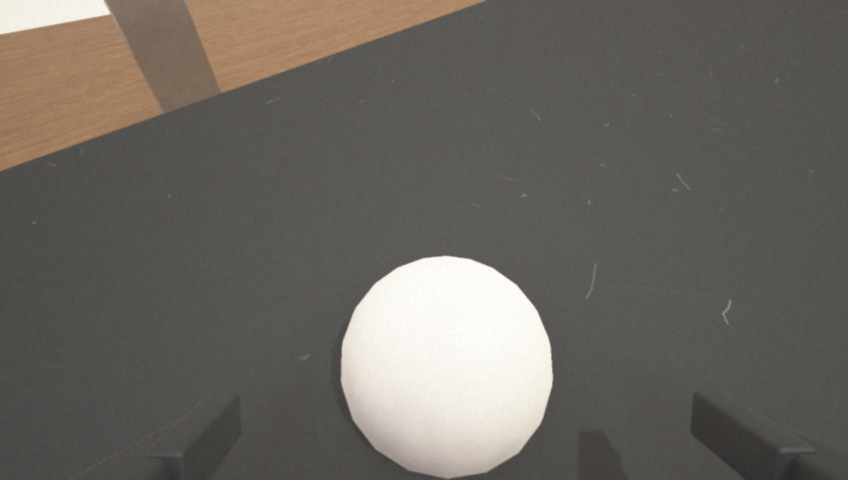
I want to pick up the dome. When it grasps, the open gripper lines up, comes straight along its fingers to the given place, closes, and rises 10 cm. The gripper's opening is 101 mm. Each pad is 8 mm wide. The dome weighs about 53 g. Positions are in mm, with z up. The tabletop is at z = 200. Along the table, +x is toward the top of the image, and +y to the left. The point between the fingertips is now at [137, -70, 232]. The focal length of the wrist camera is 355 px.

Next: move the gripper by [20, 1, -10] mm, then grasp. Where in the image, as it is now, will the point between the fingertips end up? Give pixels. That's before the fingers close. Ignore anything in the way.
[453, 352]

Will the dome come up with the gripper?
No
